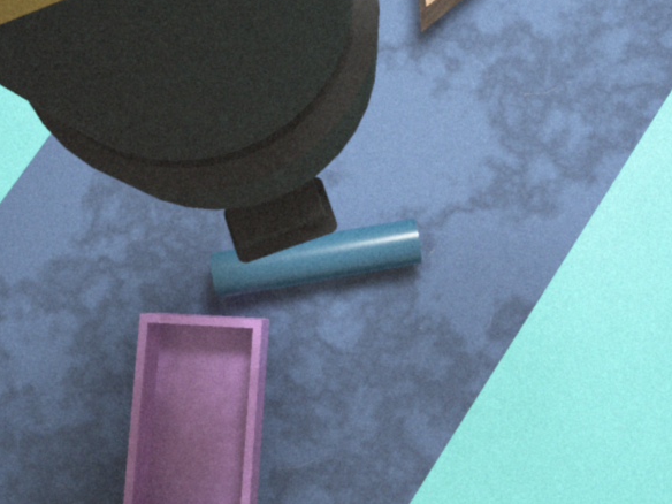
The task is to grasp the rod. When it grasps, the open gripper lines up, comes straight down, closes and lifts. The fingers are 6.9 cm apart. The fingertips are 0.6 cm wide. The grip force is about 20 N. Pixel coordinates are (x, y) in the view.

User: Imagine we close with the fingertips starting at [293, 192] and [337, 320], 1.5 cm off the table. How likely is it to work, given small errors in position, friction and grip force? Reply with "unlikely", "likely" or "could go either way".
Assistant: could go either way
